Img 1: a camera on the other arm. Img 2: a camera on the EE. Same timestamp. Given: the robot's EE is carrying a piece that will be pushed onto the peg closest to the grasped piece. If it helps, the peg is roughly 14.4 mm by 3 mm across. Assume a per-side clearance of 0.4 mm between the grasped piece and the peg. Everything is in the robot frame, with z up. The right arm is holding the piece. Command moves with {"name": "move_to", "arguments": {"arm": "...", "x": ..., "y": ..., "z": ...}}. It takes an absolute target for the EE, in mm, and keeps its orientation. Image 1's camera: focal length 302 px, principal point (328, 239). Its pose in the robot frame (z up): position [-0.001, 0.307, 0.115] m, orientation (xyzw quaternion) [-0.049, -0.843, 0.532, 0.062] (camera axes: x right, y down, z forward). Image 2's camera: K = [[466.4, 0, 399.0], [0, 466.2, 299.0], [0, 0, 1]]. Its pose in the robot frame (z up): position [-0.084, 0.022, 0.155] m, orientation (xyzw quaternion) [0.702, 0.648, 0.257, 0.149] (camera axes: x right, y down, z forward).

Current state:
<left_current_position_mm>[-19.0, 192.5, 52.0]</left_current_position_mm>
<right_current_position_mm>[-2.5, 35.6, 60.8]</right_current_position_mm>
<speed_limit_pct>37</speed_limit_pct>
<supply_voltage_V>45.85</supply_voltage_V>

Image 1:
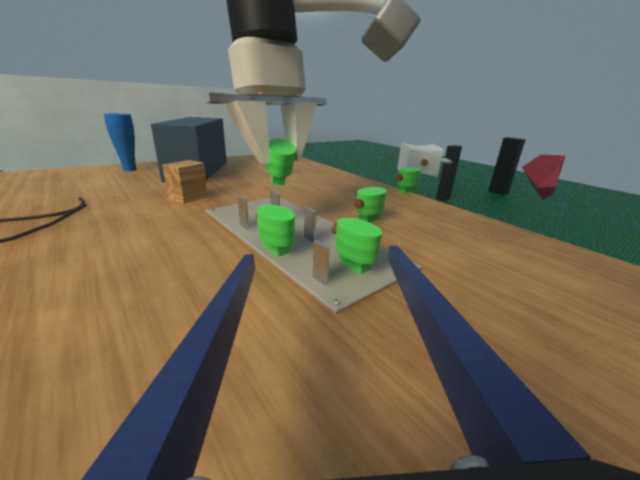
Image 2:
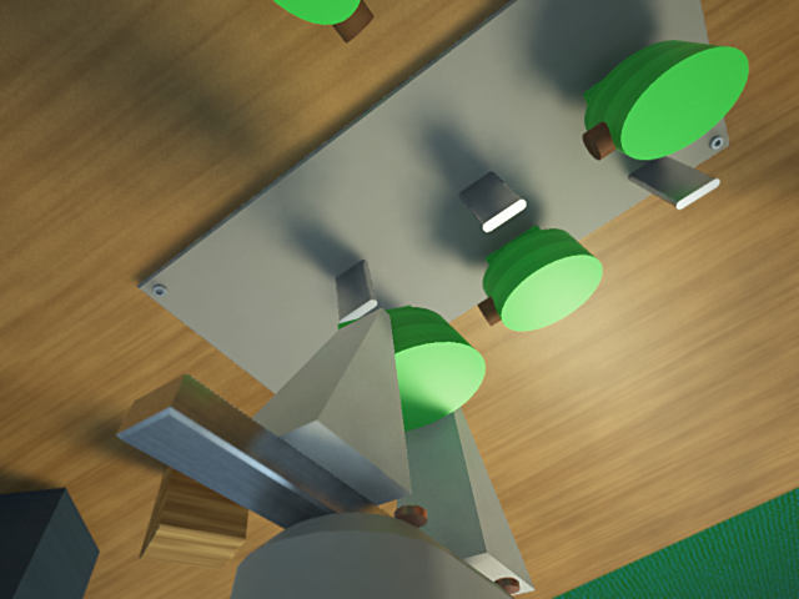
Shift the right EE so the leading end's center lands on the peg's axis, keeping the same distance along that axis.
{"name": "move_to", "arguments": {"arm": "right", "x": 0.1, "y": 31.1, "z": 60.8}}
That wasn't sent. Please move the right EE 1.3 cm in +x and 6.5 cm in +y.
{"name": "move_to", "arguments": {"arm": "right", "x": 10.5, "y": 100.6, "z": 60.8}}
